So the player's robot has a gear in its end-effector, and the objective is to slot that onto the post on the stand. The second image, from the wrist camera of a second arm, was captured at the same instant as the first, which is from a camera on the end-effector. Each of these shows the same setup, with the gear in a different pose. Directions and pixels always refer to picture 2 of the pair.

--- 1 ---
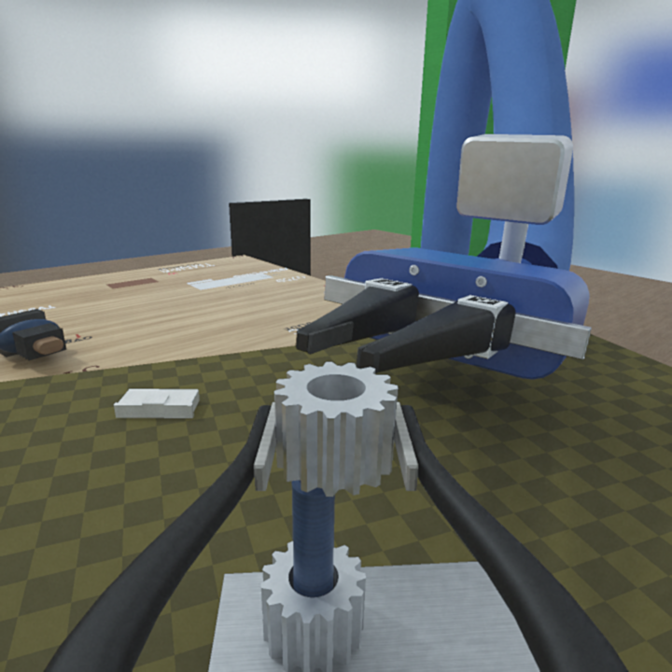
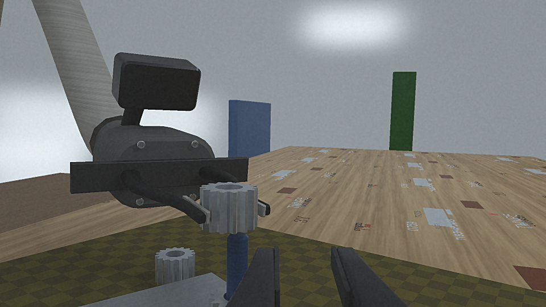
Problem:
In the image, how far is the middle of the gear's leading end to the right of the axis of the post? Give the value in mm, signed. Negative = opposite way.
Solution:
-4.2
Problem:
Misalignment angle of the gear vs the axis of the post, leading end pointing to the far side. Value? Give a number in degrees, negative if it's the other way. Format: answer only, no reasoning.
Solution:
0
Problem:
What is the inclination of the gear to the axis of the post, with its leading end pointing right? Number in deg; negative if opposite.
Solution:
0
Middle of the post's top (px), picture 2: (237, 234)

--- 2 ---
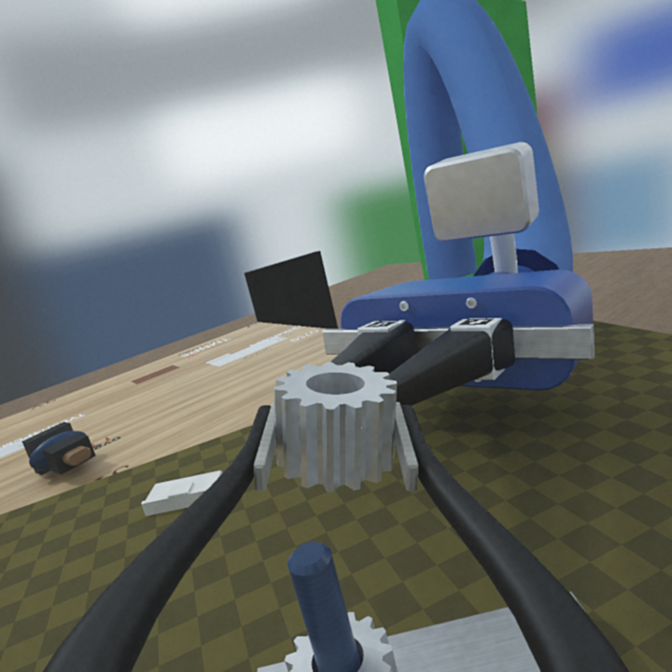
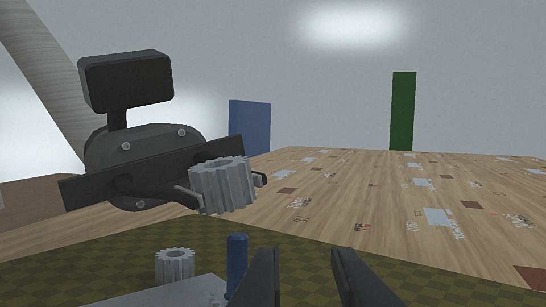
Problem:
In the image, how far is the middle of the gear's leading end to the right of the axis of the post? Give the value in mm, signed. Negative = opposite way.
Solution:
-5.1
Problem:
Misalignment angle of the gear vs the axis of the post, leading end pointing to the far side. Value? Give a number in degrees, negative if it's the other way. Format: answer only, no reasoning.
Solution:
5
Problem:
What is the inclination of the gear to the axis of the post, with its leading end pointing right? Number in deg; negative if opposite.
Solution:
12
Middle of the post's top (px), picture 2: (237, 234)

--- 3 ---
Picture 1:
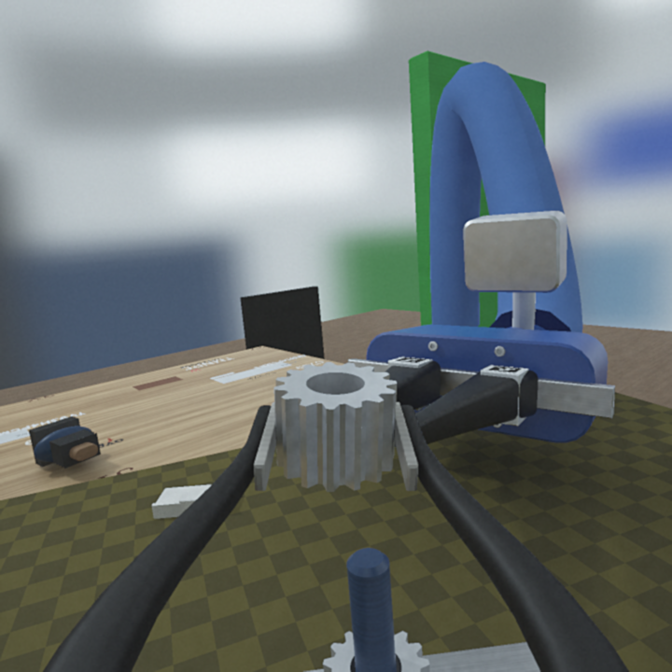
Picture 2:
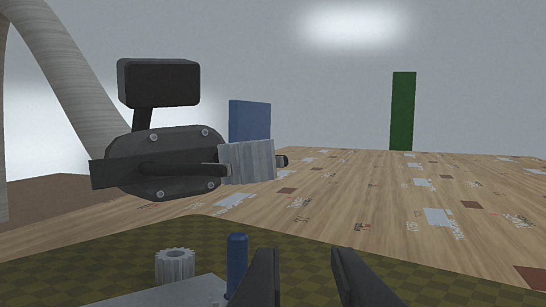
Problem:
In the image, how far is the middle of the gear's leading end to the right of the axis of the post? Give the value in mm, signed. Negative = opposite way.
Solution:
5.1
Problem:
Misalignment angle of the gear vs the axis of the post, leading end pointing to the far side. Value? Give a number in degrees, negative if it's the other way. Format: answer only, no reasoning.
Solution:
-3
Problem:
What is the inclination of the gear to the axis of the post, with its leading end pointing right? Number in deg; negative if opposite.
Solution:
7
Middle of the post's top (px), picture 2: (237, 234)

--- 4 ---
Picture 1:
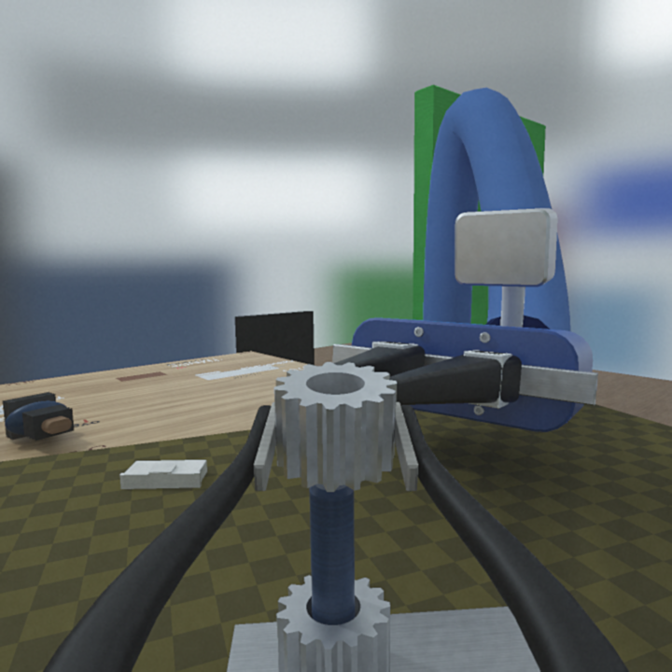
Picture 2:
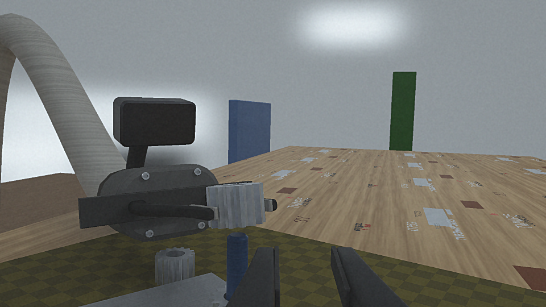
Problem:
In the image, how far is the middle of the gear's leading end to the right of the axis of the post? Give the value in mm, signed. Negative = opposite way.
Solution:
-0.2
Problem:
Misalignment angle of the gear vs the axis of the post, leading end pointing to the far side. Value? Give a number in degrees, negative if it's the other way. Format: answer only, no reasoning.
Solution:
-8
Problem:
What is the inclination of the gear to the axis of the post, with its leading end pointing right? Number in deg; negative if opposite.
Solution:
5
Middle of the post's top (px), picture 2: (237, 234)

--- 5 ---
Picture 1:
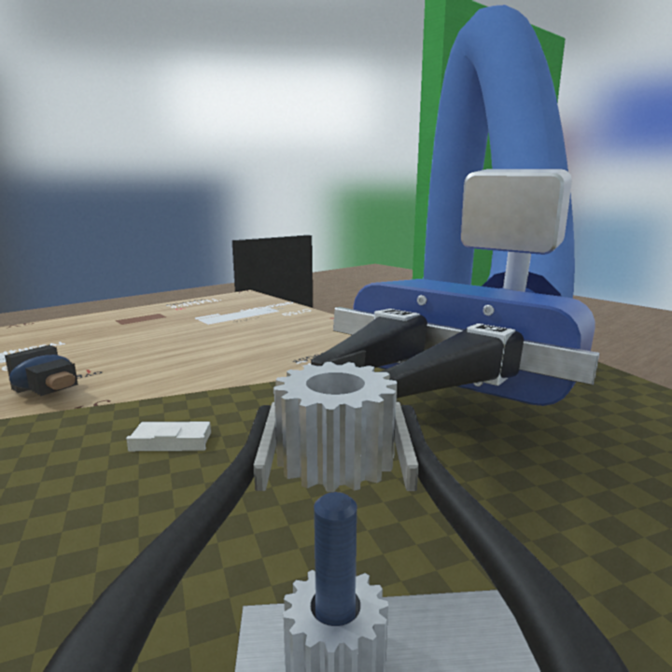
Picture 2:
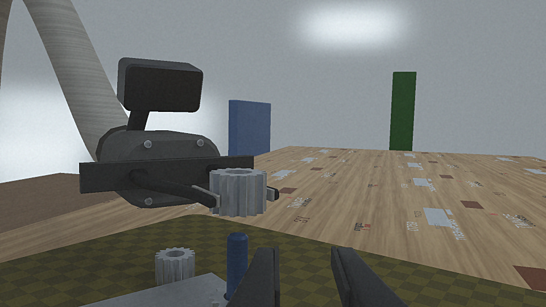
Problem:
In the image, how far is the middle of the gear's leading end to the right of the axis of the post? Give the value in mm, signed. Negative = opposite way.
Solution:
0.0
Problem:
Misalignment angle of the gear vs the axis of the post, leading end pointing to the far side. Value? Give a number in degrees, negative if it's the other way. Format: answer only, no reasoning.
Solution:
0
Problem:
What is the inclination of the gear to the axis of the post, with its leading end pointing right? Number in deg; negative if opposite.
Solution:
0
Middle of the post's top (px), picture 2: (237, 234)
